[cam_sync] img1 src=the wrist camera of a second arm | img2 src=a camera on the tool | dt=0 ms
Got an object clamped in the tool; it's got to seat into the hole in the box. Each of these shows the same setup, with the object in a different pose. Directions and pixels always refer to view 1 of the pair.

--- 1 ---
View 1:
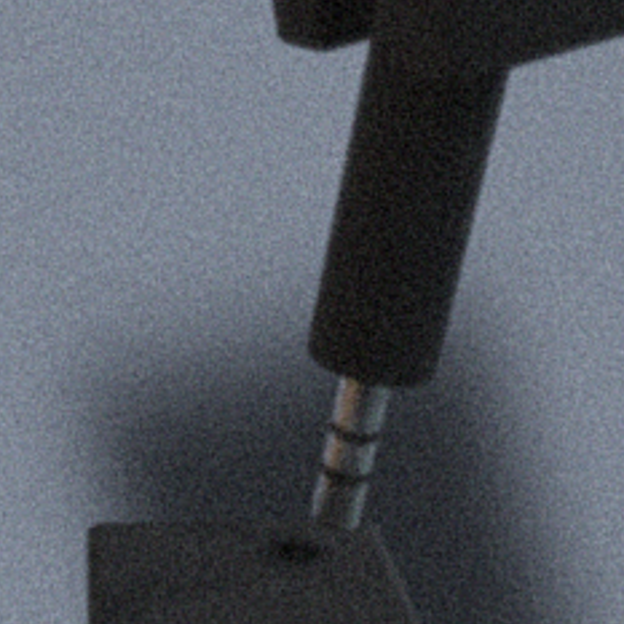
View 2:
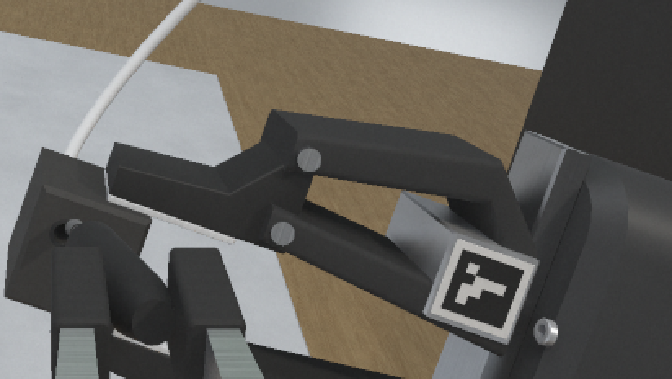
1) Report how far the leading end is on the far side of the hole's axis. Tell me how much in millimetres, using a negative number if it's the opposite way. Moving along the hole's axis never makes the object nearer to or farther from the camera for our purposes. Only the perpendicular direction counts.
-0.4

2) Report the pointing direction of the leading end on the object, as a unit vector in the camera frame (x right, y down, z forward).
[-0.13, 0.91, 0.39]

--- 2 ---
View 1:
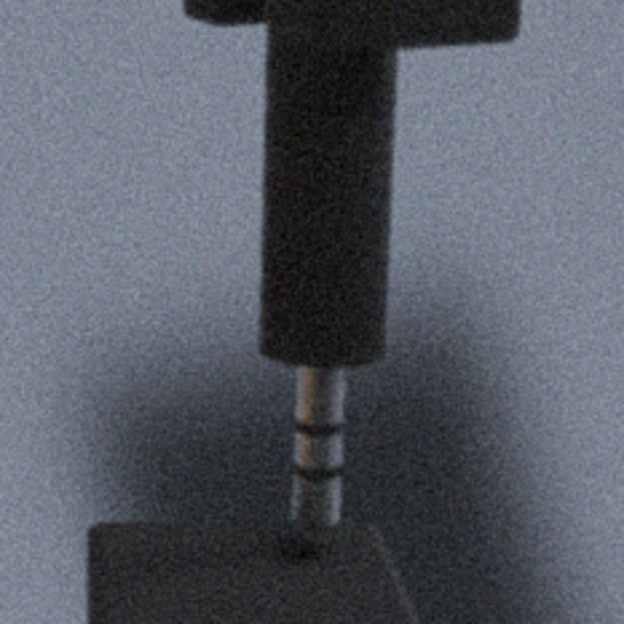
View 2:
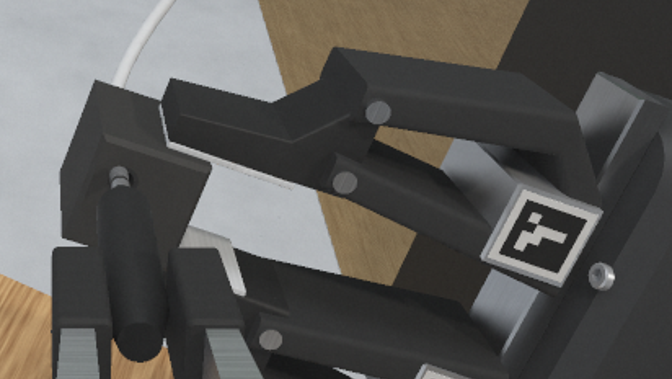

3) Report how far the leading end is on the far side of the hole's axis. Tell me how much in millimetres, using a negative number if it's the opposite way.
2.1

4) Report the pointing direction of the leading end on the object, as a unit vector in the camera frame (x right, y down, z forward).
[0.01, 0.97, 0.24]

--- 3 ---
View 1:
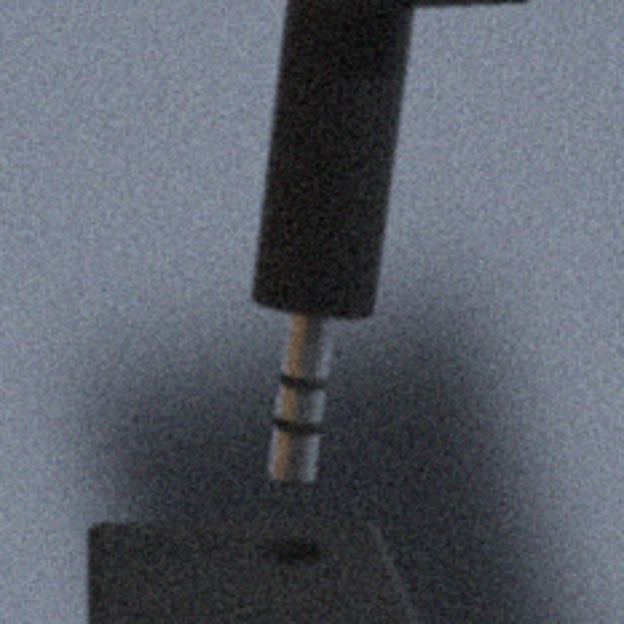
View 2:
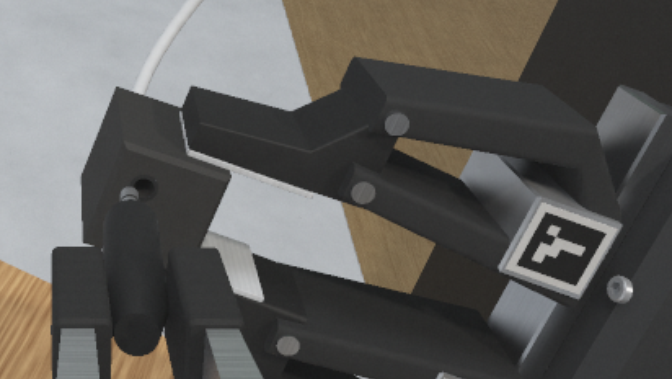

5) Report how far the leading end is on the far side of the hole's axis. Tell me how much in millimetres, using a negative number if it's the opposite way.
3.2

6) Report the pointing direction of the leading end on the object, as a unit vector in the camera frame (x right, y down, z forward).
[-0.10, 0.98, 0.18]
